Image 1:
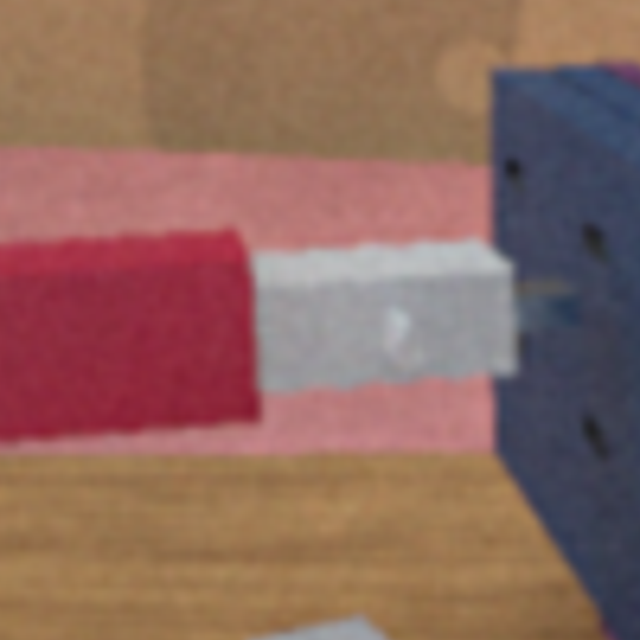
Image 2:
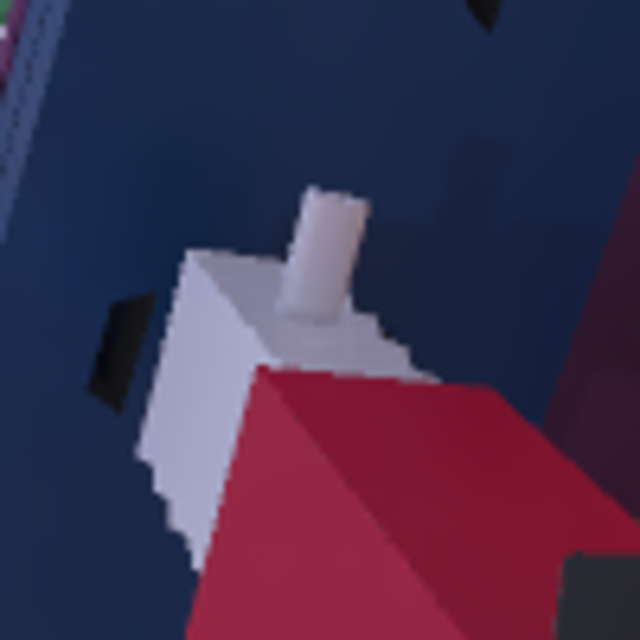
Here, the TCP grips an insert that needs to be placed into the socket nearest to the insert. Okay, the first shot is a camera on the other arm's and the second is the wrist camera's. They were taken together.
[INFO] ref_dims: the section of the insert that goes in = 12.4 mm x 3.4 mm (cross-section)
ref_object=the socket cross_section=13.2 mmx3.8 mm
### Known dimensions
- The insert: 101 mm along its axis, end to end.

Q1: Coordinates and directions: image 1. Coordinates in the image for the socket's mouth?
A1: [594, 241]
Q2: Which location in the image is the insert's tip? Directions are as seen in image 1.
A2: [568, 299]
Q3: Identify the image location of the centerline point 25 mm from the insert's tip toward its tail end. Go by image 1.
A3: [361, 314]
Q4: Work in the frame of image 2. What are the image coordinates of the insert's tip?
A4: [205, 325]
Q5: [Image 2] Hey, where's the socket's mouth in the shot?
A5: [119, 350]
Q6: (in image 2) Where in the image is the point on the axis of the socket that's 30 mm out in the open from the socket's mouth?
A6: [198, 497]
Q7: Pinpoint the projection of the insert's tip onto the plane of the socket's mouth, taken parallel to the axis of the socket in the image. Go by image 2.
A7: [193, 308]
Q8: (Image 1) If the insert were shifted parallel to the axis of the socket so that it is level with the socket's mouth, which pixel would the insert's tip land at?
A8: [605, 297]
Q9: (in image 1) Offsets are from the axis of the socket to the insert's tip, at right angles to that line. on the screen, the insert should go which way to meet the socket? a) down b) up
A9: b
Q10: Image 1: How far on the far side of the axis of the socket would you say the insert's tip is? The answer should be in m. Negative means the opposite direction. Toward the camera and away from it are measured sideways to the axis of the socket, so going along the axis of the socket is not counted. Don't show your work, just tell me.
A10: -0.0038
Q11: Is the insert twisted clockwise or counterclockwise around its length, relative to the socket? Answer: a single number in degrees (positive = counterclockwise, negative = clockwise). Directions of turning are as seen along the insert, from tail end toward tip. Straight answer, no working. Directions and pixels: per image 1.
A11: 3
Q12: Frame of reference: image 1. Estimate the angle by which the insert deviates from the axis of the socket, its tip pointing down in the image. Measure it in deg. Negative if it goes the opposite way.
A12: 0
